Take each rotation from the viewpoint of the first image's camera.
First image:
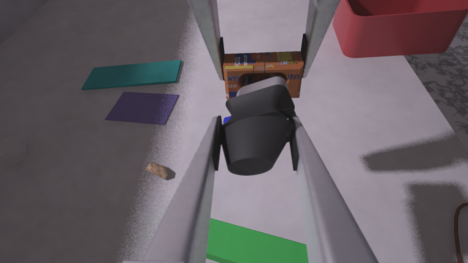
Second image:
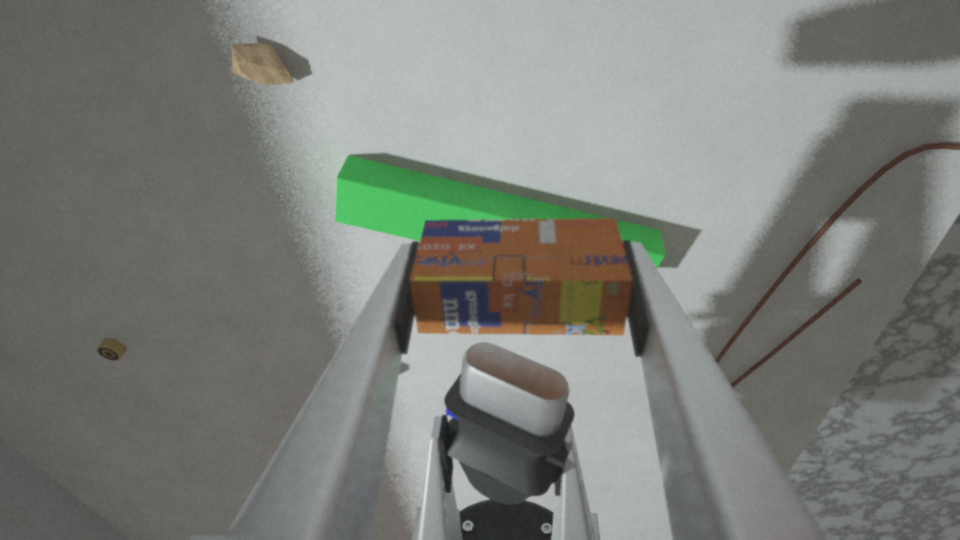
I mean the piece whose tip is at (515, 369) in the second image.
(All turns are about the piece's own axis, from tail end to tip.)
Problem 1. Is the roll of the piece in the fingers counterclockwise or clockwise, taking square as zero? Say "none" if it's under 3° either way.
counterclockwise
